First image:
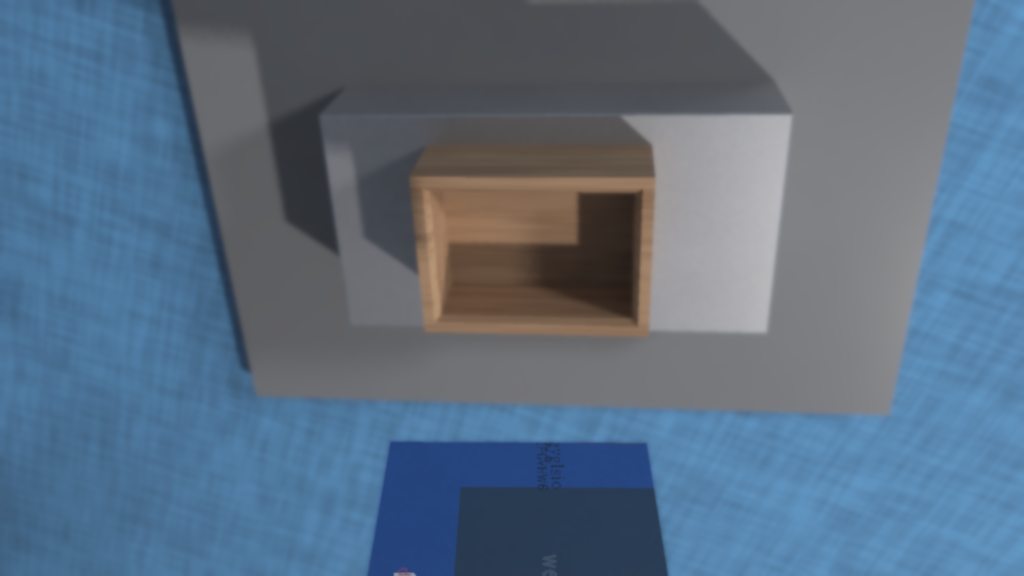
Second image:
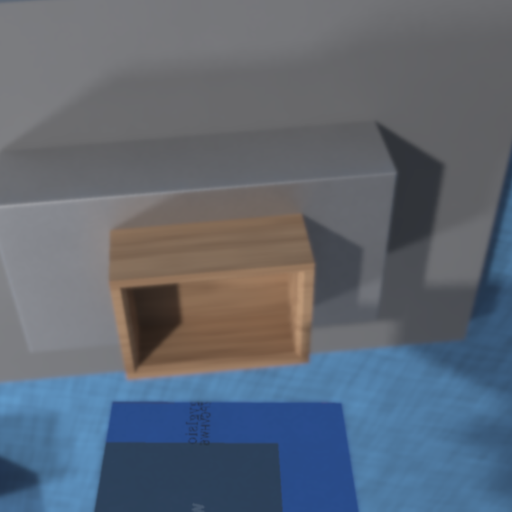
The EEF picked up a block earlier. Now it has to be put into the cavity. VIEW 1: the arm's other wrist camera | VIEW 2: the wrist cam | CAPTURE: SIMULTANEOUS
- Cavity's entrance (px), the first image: [533, 259]
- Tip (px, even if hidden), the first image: [518, 496]
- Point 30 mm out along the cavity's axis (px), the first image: [514, 358]
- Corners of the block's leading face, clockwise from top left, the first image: [398, 441], [638, 442], [626, 547], [409, 545]
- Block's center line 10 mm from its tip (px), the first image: [517, 558]
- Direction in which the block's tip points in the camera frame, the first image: [0.01, -0.58, 0.82]
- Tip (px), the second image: [226, 450]
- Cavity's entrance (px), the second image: [215, 324]
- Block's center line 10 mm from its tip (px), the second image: [226, 505]
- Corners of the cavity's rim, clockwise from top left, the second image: [125, 291], [299, 275], [296, 355], [139, 370]
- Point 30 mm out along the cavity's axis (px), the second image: [229, 451]
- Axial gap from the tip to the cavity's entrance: 40.2 mm
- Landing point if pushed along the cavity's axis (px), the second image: [206, 269]
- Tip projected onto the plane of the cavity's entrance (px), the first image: [540, 338]
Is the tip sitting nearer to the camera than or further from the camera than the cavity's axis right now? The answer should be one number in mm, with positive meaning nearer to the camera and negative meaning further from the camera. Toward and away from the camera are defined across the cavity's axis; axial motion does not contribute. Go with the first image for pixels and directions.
-14.9
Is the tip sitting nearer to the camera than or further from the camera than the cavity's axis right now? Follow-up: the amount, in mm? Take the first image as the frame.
14.9 mm further
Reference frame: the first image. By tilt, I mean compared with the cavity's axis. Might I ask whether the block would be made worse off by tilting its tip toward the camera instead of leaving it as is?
Yes
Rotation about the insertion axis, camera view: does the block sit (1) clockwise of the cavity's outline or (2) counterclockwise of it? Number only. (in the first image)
1
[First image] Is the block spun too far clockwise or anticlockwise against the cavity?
clockwise
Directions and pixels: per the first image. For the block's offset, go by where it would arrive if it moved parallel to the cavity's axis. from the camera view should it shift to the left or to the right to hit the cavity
to the left
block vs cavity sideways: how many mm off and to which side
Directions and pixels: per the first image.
3.4 mm, right
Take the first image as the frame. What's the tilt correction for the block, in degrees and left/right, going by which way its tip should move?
6° right
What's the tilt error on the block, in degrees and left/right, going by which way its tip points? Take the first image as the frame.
6° left
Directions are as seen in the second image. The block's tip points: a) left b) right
b
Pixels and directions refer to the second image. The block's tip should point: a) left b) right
a
